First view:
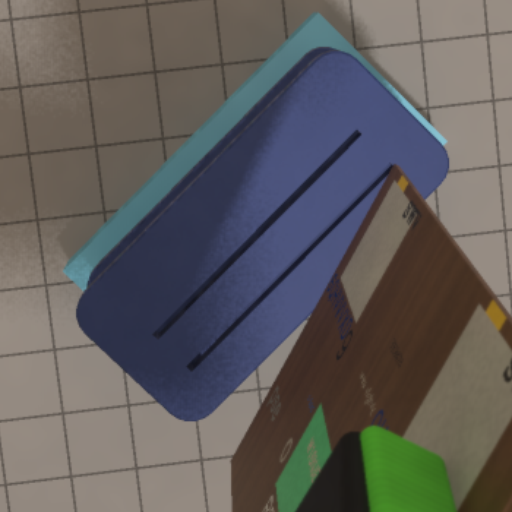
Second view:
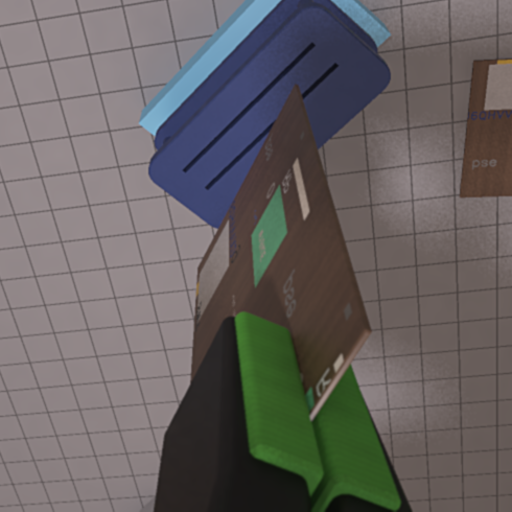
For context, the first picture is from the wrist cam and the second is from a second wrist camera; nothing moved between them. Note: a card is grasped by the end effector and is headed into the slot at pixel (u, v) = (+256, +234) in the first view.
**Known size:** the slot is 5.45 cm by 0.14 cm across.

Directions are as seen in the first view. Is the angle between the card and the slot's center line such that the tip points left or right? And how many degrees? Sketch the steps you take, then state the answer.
Tip at (313, 315)
30 mm back along its center line: (332, 396)
If it were straight, that would be at (335, 380)
The difference has a component of 2.2 px left
At about 7.73 px/mm, that's 2.2 / 7.73 = 0.3 mm
Its rear end leans asin(0.3 / 30) = 1° that way, so its tip points right
So: right, 1 deg

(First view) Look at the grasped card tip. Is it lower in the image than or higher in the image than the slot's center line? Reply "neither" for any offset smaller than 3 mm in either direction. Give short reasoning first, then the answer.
Tip at (313, 315), slot at (256, 234)
Gap along the axis ≈ 37.0 mm
Pushed straight in, it lands at (295, 261)
Its miss has a component of 26.9 px down in the image
Scale that way ≈ 5.23 px/mm
Offset = 26.9 / 5.23 = 5.1 mm
So: lower

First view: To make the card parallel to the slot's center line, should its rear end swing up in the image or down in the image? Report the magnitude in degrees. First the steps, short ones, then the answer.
Tip at (313, 315)
30 mm back along its center line: (332, 396)
If it were straight, that would be at (335, 380)
The difference has a component of 16.4 px down in the image
At about 7.55 px/mm, that's 16.4 / 7.55 = 2.2 mm
Its rear end leans asin(2.2 / 30) = 4° that way, so its tip points up in the image
So: up, 4 deg

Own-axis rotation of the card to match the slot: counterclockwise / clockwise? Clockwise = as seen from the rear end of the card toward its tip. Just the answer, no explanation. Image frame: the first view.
clockwise
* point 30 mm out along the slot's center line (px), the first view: (264, 272)
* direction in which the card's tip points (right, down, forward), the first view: [-0.04, -0.16, 0.99]
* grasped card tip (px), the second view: (245, 181)
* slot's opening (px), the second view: (268, 129)
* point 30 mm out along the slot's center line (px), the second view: (274, 183)
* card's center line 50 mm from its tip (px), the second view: (252, 311)
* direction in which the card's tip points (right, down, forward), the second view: [0.06, -0.36, 0.93]
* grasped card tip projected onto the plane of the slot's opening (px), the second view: (242, 114)

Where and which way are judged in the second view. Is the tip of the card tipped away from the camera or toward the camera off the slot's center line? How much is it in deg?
away, 4 deg

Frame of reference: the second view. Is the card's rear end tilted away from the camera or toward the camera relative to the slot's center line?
toward
